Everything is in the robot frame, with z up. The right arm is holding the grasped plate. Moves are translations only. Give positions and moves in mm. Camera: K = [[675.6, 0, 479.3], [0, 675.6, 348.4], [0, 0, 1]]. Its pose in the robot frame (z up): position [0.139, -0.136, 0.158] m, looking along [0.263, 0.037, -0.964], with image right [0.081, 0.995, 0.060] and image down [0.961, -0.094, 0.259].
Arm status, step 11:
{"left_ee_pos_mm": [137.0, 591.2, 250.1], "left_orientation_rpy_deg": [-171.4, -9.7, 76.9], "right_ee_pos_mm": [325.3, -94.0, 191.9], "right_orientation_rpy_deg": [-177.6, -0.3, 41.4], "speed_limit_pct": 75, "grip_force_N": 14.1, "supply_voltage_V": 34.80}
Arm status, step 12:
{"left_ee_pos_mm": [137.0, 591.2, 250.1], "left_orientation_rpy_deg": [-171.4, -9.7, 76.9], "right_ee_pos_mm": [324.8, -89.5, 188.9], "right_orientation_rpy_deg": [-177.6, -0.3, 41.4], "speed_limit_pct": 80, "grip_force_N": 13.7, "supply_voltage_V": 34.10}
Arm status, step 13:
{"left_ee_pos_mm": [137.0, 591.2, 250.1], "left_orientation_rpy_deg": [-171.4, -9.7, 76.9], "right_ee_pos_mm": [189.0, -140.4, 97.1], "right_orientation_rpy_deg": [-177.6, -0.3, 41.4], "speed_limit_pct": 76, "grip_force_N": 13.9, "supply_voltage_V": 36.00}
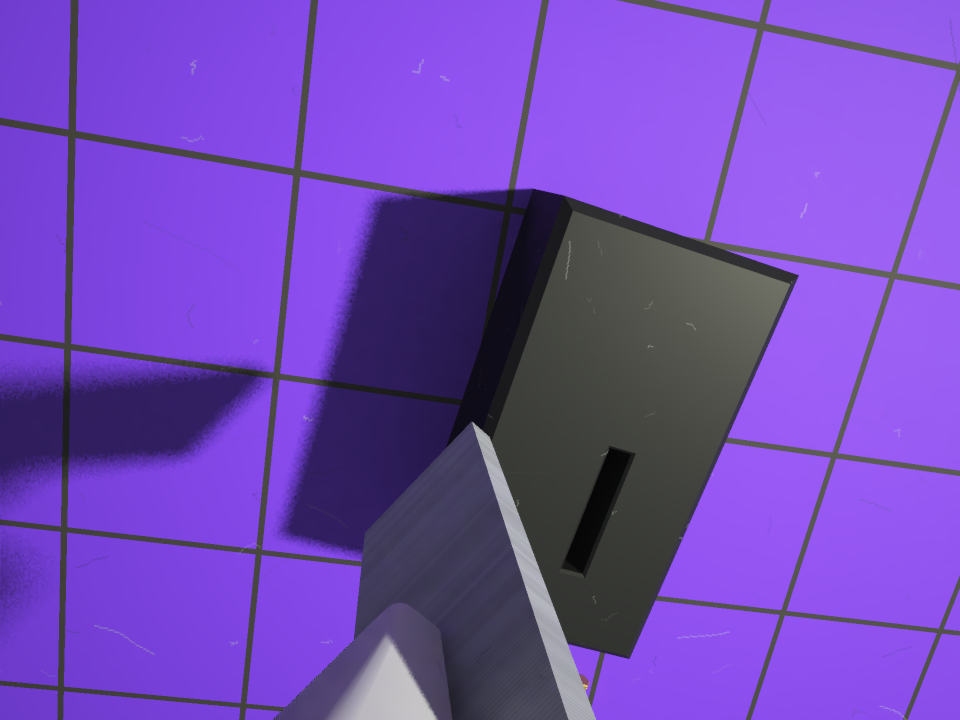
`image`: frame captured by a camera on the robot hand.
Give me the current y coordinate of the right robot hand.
-140.4
